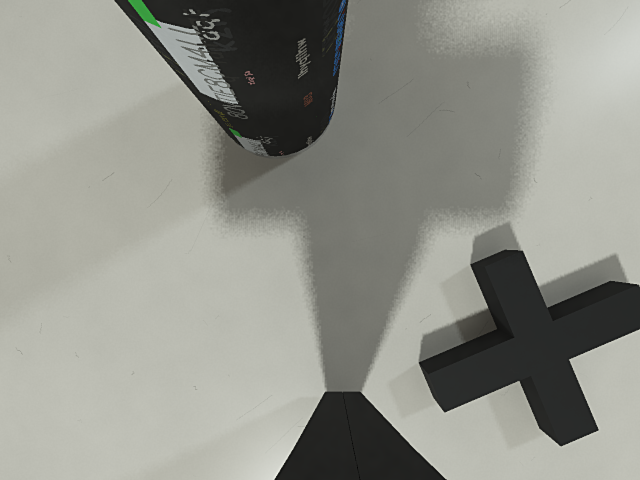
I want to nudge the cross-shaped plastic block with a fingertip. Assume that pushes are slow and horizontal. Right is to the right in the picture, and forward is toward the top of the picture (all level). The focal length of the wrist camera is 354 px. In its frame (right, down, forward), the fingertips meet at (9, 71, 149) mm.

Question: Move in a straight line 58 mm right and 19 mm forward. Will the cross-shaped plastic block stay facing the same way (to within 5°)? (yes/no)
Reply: yes

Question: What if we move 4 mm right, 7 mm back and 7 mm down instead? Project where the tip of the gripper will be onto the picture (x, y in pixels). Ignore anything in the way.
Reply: (351, 416)
